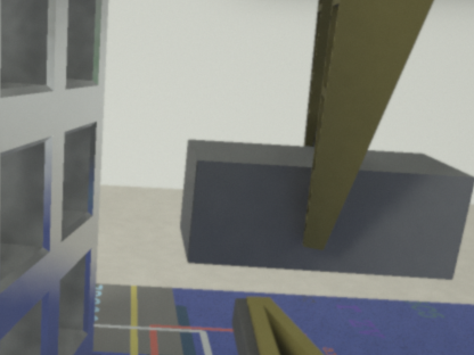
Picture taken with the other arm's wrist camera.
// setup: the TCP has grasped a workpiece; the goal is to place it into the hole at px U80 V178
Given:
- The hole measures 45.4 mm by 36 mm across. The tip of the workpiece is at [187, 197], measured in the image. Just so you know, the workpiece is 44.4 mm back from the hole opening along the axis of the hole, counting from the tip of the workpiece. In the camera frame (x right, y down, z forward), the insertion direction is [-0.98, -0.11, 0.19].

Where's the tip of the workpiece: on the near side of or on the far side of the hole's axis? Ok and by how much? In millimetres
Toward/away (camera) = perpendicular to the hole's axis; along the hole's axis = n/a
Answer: 24 mm to the near side
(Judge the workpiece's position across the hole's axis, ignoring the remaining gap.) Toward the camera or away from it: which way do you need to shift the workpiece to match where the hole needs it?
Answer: Away
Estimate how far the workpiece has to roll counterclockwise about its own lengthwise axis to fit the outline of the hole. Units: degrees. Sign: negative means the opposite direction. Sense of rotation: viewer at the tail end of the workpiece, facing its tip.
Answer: -2
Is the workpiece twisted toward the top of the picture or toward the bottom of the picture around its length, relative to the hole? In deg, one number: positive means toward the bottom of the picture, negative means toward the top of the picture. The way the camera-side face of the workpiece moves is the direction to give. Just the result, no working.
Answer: +2
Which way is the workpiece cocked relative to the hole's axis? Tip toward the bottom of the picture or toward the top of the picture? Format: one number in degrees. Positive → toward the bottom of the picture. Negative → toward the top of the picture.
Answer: +1
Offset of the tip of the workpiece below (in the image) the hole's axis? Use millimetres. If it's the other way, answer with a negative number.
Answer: +4
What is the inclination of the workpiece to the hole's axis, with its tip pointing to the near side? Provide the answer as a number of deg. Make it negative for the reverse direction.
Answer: +10
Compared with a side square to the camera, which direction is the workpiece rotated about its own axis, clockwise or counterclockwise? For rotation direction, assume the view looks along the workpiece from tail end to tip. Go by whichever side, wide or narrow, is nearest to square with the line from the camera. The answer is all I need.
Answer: Counterclockwise
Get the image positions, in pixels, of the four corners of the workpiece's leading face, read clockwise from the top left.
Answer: [187, 140], [196, 161], [187, 261], [179, 226]
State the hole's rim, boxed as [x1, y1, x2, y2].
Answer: [62, 126, 95, 236]
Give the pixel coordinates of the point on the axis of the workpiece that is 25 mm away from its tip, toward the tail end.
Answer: [259, 202]
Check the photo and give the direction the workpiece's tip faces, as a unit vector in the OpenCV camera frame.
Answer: [-1.00, -0.06, 0.02]
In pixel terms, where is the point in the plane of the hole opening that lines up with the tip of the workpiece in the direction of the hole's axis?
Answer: [63, 186]
